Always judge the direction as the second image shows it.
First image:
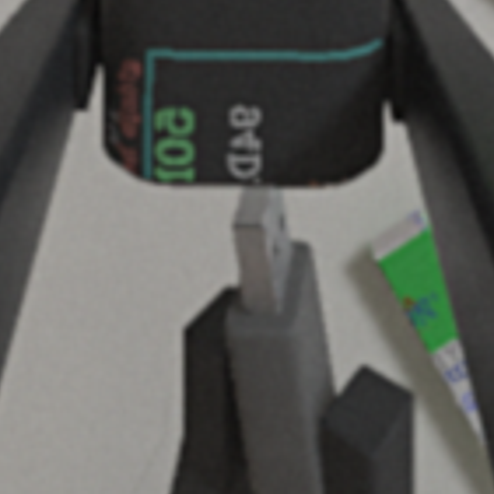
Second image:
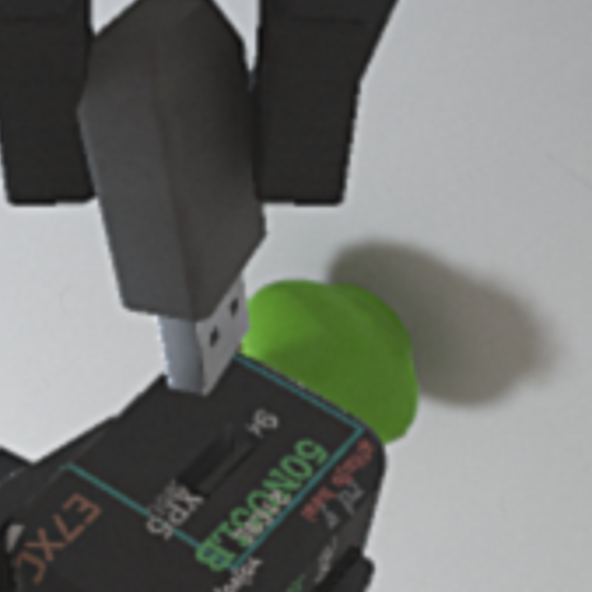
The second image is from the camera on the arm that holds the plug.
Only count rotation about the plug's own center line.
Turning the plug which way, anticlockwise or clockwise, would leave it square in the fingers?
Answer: Anticlockwise

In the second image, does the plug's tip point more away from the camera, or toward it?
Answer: Away
